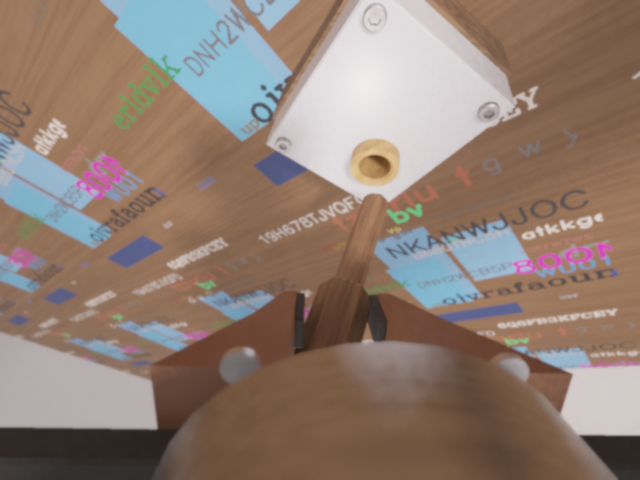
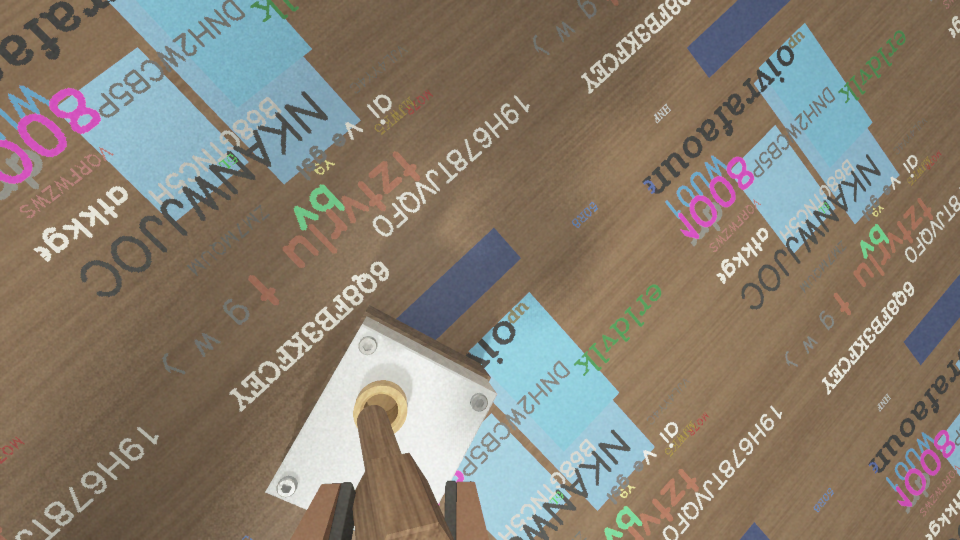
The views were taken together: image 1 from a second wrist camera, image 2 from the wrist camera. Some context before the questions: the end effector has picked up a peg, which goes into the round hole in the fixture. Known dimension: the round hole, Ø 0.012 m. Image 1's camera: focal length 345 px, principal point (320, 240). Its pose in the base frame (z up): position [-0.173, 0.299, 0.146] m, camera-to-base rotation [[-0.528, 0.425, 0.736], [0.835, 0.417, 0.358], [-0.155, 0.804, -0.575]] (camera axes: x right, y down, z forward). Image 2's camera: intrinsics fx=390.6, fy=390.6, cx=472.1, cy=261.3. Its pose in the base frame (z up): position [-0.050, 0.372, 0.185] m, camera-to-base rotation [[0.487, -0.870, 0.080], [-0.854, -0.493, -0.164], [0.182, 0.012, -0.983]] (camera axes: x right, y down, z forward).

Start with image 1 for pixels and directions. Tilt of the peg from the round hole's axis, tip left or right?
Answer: Right
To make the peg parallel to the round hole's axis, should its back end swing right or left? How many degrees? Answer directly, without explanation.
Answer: Right, 10 deg
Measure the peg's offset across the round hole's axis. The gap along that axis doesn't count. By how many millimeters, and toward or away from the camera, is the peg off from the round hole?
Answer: 3 mm away from the camera.
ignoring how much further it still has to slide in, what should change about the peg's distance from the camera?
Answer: make it closer
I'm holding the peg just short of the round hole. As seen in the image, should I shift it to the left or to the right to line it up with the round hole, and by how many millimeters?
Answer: To the left, 2 mm
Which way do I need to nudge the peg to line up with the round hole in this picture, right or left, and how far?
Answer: Left, 2 mm
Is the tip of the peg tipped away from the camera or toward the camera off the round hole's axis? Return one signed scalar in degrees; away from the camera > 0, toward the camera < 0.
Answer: +1
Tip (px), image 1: (376, 200)
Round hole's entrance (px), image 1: (374, 169)
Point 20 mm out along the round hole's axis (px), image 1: (370, 209)
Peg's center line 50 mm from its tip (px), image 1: (335, 325)
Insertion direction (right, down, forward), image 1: [0.15, -0.80, 0.57]
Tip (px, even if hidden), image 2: (371, 418)
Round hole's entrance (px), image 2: (380, 412)
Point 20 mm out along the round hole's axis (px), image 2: (377, 438)
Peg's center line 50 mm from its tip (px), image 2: (399, 519)
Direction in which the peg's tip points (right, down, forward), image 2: [-0.35, -0.01, 0.94]
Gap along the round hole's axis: 12 mm
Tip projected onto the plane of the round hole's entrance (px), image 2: (374, 403)
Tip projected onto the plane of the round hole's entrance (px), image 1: (378, 175)
